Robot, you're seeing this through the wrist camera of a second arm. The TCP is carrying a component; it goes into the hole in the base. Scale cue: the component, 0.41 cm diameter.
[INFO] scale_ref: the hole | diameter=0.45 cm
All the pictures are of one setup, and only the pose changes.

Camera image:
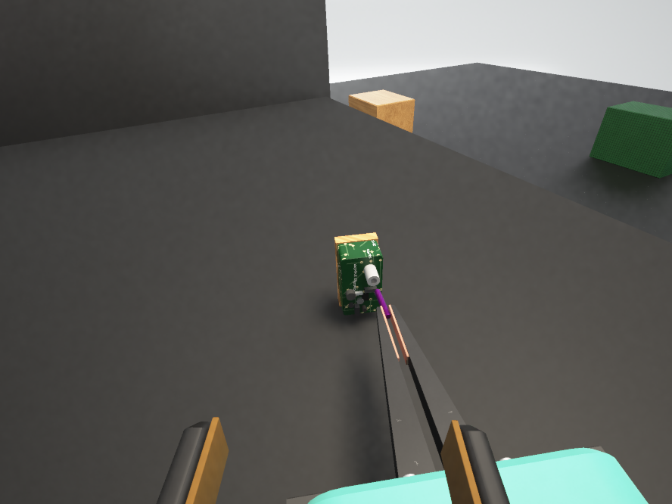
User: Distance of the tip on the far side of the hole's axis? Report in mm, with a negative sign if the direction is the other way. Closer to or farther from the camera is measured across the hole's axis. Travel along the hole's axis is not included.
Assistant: 0.0

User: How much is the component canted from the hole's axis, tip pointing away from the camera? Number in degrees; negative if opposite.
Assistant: 4.4
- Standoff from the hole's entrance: 10.7 mm

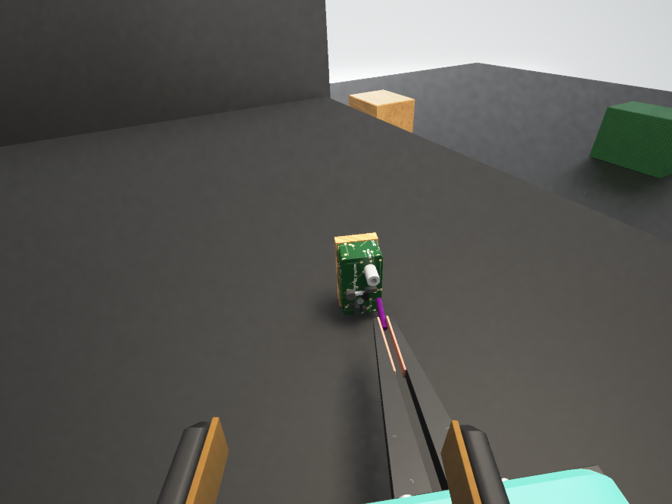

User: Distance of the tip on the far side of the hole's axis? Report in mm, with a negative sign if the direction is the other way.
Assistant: 3.2

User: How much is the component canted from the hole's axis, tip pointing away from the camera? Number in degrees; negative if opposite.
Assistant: 2.8
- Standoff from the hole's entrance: 15.2 mm

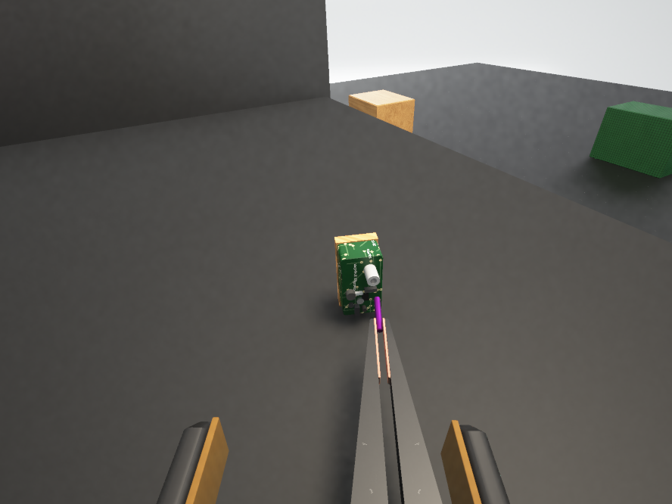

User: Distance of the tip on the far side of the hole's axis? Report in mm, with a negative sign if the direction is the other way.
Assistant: 1.0

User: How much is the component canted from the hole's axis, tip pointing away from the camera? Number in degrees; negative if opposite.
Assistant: -2.3
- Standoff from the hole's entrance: 16.0 mm
